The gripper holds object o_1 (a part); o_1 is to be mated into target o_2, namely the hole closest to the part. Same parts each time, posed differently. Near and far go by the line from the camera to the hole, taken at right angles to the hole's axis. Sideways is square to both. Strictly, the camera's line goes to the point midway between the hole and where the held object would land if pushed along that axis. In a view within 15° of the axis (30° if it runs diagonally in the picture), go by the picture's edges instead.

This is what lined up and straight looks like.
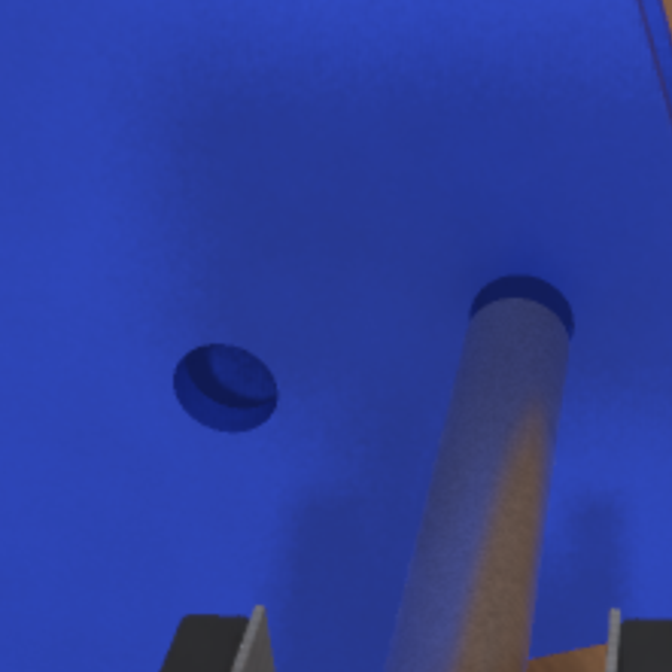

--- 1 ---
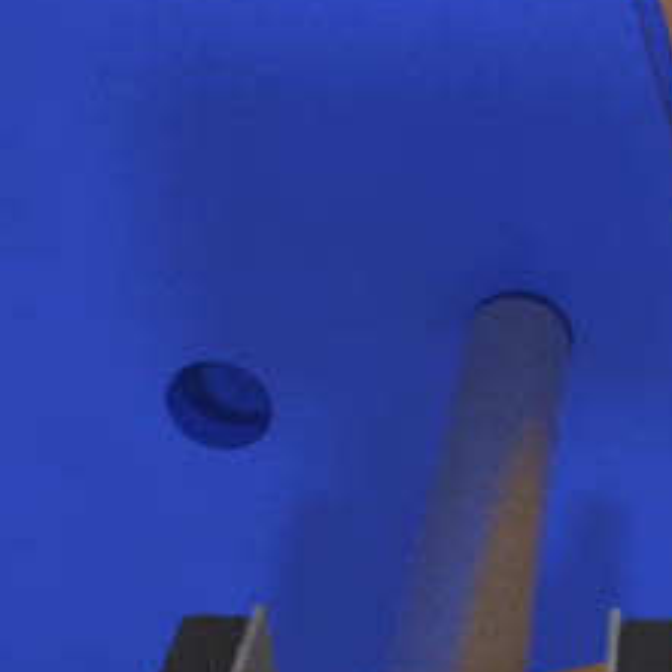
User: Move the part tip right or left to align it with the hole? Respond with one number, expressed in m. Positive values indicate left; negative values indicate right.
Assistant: -0.0001
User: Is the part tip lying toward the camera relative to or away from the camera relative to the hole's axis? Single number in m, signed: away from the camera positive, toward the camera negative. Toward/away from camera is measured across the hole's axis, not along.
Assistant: 0.0000
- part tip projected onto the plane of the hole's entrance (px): (518, 337)

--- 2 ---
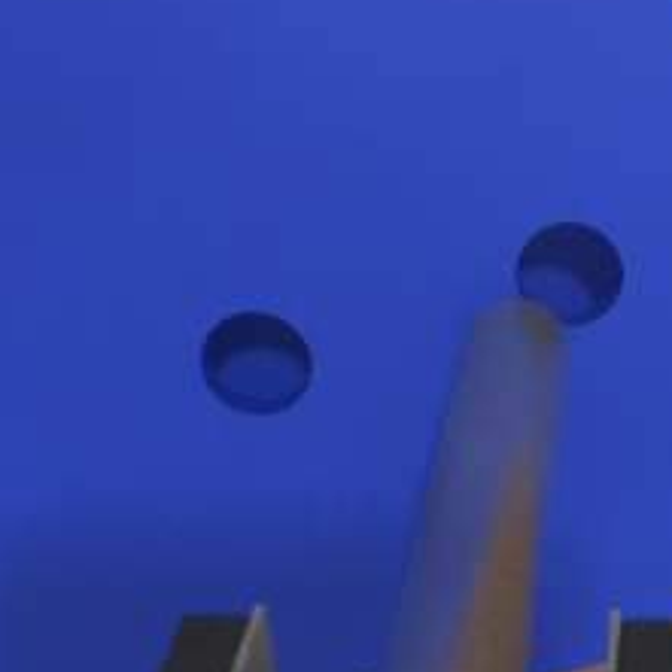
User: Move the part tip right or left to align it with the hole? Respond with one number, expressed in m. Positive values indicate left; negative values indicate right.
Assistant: -0.0056
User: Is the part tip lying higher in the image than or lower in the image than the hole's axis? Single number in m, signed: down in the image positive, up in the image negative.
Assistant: 0.0066
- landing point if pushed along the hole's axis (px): (517, 340)

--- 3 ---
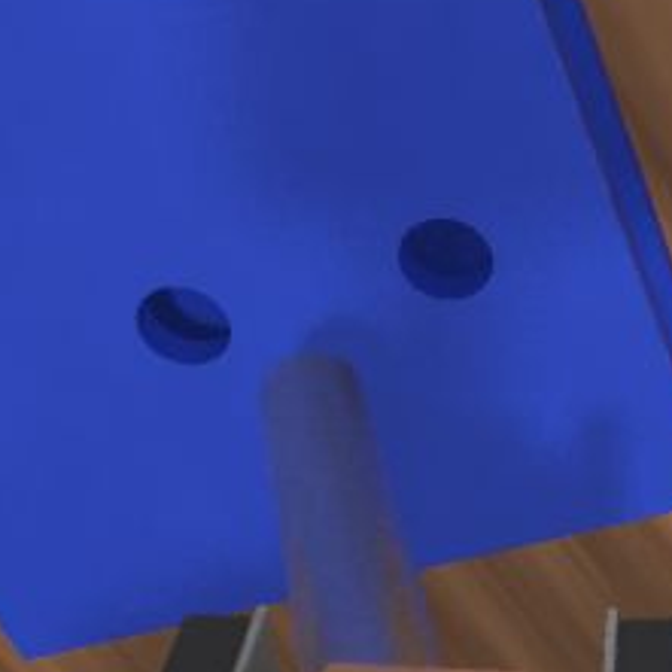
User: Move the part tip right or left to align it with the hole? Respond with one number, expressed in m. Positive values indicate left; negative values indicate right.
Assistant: -0.0097
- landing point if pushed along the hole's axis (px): (356, 255)

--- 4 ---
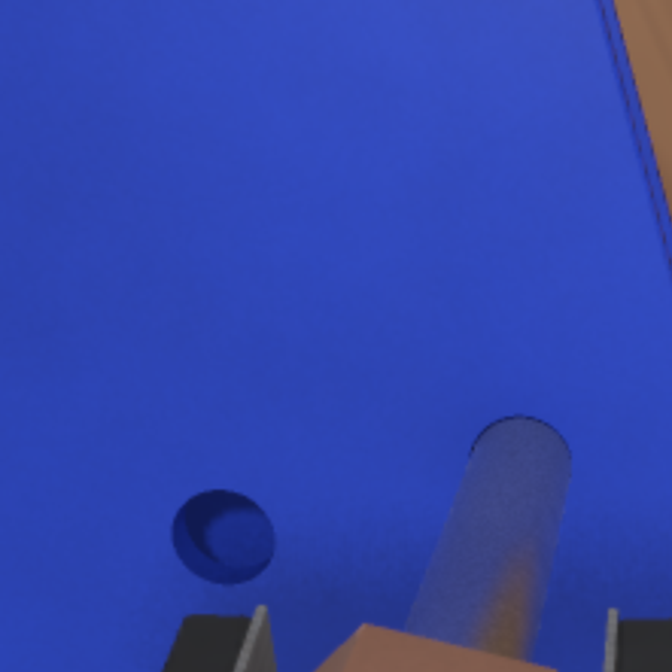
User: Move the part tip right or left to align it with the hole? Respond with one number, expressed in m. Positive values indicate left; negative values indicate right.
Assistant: 0.0001
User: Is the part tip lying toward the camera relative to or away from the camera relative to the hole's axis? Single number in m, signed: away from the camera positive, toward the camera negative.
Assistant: 0.0000
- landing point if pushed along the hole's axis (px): (521, 465)

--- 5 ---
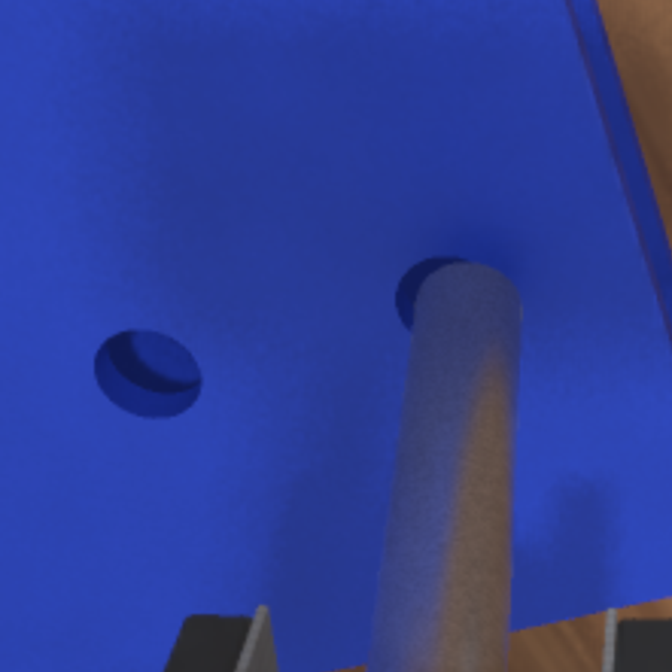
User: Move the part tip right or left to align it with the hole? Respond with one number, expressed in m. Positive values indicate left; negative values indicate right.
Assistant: 0.0021
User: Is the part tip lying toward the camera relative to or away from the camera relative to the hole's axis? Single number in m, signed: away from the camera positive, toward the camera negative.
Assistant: -0.0021
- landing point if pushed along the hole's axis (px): (472, 289)

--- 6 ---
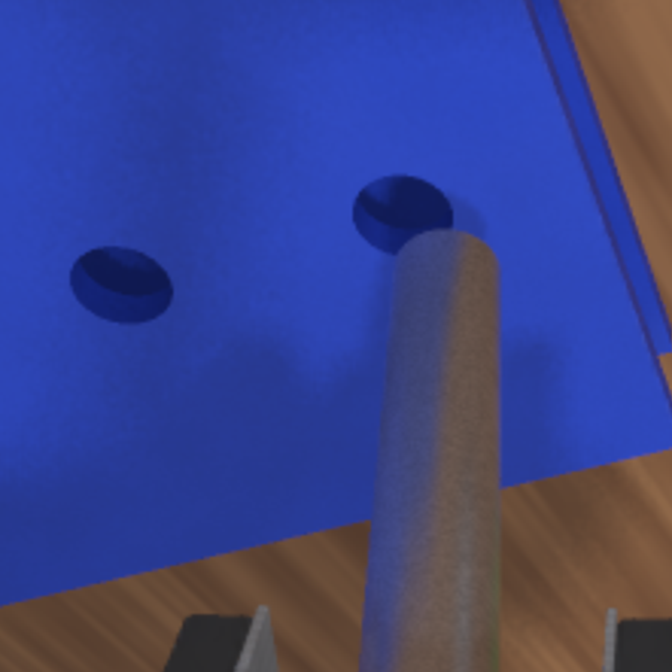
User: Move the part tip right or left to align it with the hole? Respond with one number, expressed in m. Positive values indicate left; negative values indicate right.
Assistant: 0.0048
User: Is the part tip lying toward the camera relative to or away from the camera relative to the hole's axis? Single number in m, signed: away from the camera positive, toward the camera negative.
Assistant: -0.0083
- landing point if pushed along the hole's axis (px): (452, 156)
